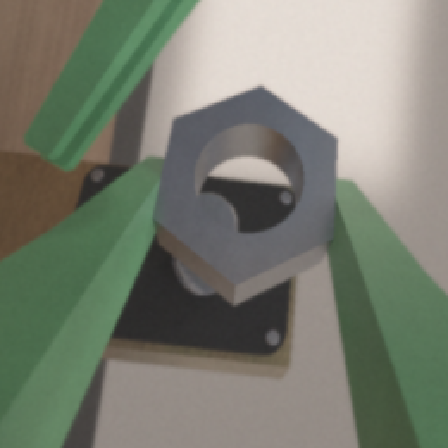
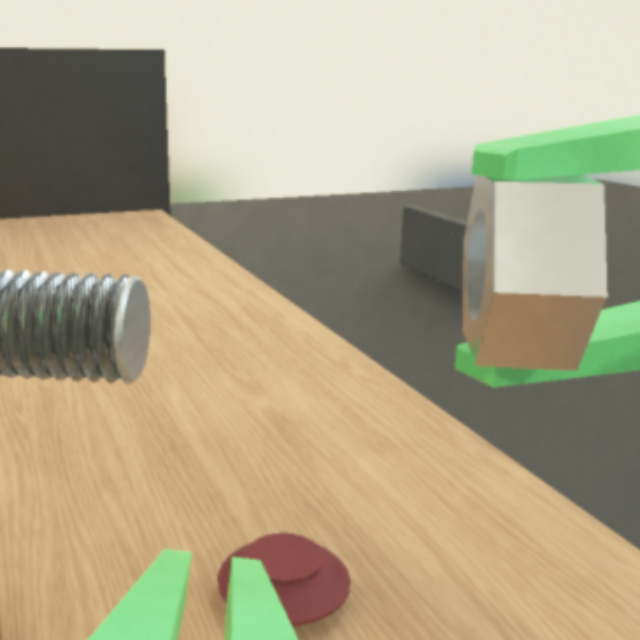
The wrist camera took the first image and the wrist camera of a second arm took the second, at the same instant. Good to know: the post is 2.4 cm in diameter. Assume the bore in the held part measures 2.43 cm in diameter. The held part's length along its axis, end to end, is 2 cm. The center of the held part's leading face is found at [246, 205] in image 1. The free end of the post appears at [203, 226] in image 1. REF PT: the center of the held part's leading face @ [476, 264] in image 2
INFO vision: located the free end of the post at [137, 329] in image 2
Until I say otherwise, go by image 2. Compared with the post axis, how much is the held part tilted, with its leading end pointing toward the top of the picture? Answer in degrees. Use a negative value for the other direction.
0

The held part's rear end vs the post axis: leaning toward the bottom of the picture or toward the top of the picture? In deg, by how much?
0 deg

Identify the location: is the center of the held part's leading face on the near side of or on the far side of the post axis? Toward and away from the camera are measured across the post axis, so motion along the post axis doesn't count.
far side
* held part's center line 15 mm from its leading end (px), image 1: [248, 184]
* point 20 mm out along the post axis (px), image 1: [202, 207]
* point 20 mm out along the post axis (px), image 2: [229, 333]
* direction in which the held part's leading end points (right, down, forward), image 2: [-0.99, -0.05, 0.12]
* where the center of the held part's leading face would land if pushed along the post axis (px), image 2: [151, 253]
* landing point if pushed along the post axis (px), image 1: [237, 274]

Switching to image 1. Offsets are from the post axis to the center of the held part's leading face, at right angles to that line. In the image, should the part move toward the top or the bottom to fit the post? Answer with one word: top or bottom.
top

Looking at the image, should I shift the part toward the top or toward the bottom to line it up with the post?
Shift it toward the top of the image.
